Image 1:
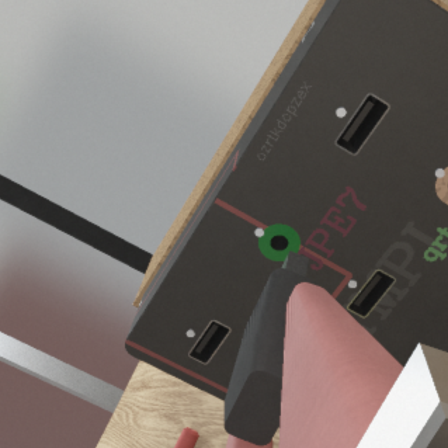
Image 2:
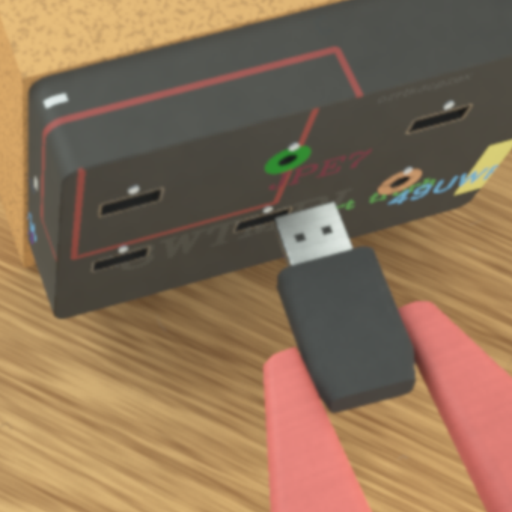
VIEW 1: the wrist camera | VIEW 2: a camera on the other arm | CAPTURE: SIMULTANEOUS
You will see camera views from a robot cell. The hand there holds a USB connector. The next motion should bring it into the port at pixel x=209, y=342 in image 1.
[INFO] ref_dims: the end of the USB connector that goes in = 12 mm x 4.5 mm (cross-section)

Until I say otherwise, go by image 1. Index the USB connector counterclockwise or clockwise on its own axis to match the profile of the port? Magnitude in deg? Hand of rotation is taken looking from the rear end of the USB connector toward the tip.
10° clockwise
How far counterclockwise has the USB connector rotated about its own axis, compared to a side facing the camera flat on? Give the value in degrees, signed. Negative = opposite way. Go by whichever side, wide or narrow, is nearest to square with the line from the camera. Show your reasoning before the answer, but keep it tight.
Across its tip, its midline runs from (279, 271) to (298, 279)
Square to the camera, that would run from (278, 273) to (299, 277)
So it's rolled about 12° clockwise
Answer: -12
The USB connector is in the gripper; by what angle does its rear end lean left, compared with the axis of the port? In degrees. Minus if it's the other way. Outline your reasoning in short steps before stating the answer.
Tip at (289, 275)
30 mm back along its center line: (268, 369)
If it were straight, that would be at (287, 365)
The difference has a component of 17.8 px left
At about 5.8 px/mm, that's 17.8 / 5.8 = 3.1 mm
Its rear end leans asin(3.1 / 30) = 6° that way, so its tip points right
Answer: +6
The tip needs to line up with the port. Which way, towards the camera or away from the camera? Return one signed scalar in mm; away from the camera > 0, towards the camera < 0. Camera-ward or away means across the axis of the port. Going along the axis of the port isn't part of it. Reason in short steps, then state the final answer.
Image 1: tip at (289, 275), port at (209, 342)
Image 2: tip at (303, 215), port at (130, 202)
Let g be the gap along the axis, d the offset away from image 1's camera, and s the offset to the right in image 1
s ≈ 16.2 mm
In image 1 it looks -16.8 mm out along the axis: 0.61 g + 0.79 d - 0.06 s = -16.8
In image 2 it looks 14.8 mm out along the axis: 0.9 g + 0.07 d + 0.42 s = 14.8
Solving: g = 11.1 mm, d = -28.6 mm
Answer: +28.6
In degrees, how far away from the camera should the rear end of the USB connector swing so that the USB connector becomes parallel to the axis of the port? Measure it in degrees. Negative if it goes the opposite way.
-3
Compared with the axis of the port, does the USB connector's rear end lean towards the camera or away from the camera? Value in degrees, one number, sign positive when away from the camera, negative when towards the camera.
+3
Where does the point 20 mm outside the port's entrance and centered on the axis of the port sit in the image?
(198, 397)
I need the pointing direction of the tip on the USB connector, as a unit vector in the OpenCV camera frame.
[0.14, -0.46, 0.88]
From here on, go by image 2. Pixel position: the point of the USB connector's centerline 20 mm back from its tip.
(337, 303)
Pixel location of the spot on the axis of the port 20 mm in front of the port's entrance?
(165, 292)
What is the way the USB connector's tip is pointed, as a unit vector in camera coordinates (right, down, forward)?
[-0.21, -0.87, 0.45]
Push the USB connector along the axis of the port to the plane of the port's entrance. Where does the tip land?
(282, 168)
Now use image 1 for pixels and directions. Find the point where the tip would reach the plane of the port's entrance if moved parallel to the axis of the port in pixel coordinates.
(289, 250)
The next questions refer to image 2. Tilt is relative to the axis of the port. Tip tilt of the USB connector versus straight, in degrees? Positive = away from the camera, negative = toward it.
+6°
